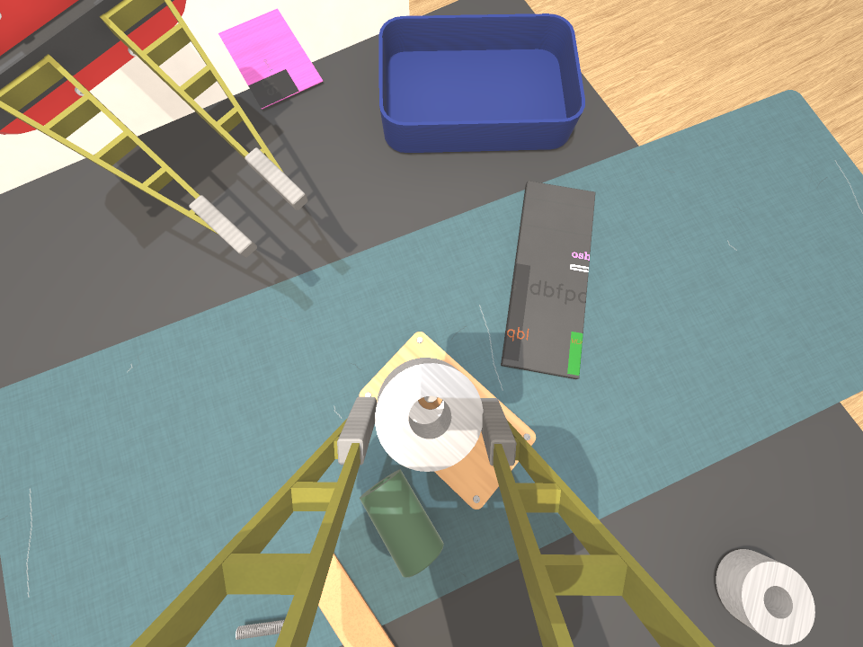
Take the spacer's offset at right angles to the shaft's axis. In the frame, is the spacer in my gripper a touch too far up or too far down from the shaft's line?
down
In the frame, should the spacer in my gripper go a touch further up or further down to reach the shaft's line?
up
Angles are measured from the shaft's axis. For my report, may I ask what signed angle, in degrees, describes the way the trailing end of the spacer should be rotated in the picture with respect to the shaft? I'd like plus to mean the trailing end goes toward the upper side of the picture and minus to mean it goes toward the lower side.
+14°
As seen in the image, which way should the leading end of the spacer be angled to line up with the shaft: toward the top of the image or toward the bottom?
bottom
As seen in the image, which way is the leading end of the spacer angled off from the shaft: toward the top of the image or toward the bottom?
top
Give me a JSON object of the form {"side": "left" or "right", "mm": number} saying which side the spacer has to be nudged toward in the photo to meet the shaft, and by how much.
{"side": "right", "mm": 2.7}
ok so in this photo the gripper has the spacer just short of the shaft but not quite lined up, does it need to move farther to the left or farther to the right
farther to the right
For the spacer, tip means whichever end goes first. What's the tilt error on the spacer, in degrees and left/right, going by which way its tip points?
6° left
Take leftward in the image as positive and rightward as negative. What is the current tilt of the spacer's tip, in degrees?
6°
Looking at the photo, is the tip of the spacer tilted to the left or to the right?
To the left.
